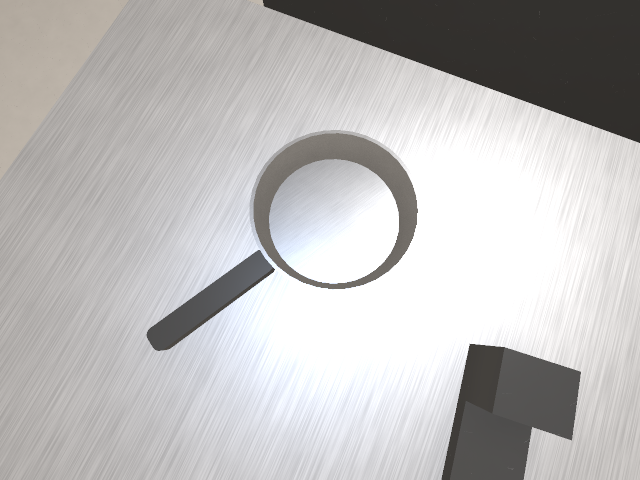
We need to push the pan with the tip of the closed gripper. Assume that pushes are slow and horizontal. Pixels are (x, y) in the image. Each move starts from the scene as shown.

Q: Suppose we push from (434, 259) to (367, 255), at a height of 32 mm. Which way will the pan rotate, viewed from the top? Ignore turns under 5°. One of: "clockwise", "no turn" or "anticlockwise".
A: clockwise

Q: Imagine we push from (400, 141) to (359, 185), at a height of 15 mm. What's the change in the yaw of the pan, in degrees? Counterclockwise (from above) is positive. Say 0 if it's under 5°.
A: 0

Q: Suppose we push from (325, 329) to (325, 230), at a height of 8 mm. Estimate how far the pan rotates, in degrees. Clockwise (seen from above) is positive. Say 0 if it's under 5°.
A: 0

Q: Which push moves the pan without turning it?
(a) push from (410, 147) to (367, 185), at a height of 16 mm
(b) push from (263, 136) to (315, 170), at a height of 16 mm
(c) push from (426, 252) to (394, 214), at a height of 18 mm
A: (a)

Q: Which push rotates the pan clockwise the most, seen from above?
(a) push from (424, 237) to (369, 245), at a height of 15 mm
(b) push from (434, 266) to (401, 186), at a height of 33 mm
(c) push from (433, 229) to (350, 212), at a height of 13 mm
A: (a)
